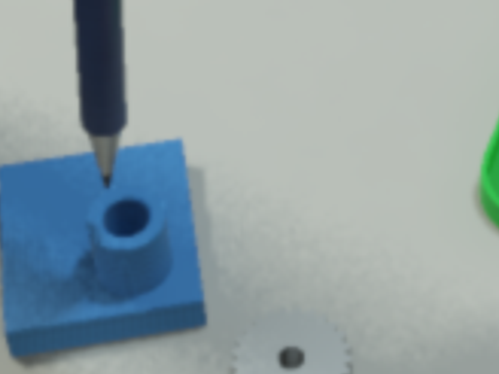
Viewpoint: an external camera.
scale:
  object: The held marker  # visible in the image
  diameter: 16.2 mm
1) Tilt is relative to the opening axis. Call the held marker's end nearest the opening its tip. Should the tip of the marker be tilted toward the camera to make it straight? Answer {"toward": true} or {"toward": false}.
{"toward": false}
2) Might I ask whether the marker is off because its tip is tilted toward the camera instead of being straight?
Yes
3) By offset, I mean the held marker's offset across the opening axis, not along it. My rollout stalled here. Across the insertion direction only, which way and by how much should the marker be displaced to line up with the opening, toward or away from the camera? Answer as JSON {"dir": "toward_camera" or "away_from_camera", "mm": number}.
{"dir": "away_from_camera", "mm": 5.8}
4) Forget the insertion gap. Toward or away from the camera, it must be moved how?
Away from the camera
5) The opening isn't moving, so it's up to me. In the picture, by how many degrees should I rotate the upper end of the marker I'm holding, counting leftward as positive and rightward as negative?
6°
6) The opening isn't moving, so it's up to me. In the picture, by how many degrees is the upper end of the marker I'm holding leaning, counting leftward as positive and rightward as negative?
-6°
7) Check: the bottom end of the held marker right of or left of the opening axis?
Left
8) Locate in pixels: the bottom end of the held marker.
(107, 186)
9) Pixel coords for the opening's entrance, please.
(125, 216)
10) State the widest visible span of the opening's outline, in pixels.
48 px
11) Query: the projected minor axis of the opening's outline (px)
38 px
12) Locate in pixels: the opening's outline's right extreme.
(149, 211)
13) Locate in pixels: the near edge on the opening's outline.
(129, 235)
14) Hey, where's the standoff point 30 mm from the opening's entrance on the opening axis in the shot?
(116, 165)
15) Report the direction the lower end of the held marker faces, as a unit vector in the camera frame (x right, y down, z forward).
[-0.06, 0.80, 0.59]
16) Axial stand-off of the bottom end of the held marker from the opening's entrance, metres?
0.0268 m
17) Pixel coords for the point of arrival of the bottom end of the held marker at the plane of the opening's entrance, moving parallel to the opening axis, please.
(115, 231)
